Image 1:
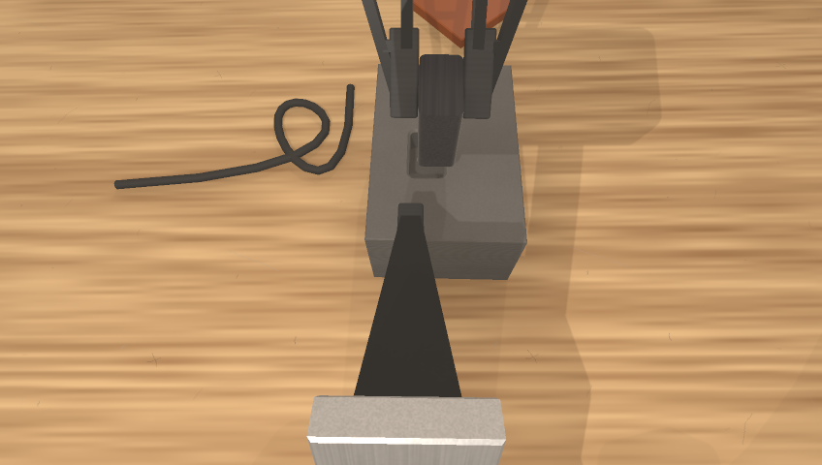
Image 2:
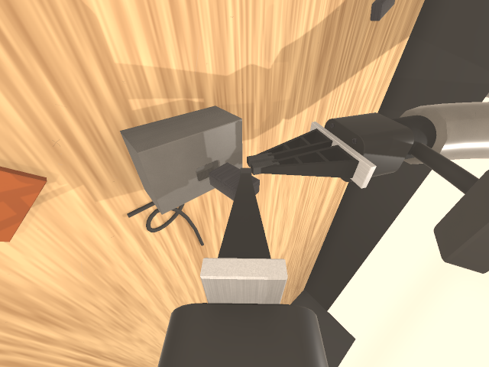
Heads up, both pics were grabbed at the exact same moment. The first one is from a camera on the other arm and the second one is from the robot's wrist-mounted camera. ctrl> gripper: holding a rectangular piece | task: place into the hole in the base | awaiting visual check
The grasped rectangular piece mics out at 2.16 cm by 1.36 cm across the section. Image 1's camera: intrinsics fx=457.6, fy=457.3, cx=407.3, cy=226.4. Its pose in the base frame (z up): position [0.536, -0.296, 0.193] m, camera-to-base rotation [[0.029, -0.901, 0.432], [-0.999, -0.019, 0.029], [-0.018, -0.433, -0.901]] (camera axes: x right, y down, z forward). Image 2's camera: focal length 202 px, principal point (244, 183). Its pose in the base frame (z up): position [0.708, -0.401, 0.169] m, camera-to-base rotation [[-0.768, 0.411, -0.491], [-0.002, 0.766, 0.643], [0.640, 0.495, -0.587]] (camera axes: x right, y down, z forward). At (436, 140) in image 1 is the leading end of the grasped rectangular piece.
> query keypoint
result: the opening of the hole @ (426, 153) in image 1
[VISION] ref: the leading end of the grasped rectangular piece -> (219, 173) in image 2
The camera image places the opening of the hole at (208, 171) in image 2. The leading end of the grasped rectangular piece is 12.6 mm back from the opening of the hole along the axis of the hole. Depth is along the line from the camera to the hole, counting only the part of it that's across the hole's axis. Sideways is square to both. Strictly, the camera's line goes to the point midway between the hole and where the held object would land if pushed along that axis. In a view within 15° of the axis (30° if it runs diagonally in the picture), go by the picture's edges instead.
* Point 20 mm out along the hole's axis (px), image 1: (428, 120)
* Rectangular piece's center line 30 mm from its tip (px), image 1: (440, 91)
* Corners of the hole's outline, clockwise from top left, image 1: (410, 130), (444, 131), (444, 176), (408, 176)
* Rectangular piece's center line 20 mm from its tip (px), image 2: (236, 184)
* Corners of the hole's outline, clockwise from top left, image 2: (196, 169), (218, 160), (219, 172), (198, 182)
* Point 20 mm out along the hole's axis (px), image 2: (222, 182)
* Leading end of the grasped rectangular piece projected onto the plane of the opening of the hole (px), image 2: (211, 166)
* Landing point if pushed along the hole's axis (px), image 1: (435, 159)
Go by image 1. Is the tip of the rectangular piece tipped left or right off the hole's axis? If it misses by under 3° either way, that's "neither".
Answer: neither
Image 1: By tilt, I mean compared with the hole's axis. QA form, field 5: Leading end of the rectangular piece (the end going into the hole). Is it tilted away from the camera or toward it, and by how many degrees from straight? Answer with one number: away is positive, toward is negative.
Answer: 7°
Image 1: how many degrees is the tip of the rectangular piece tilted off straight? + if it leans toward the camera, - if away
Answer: -7°
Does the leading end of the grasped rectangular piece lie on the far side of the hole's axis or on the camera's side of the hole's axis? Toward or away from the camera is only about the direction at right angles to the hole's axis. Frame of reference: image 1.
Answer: Camera's side
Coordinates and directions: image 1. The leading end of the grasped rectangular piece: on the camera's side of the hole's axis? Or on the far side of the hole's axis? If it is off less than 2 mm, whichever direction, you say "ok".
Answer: Camera's side
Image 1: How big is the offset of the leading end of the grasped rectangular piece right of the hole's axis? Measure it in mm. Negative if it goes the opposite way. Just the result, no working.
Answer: 3
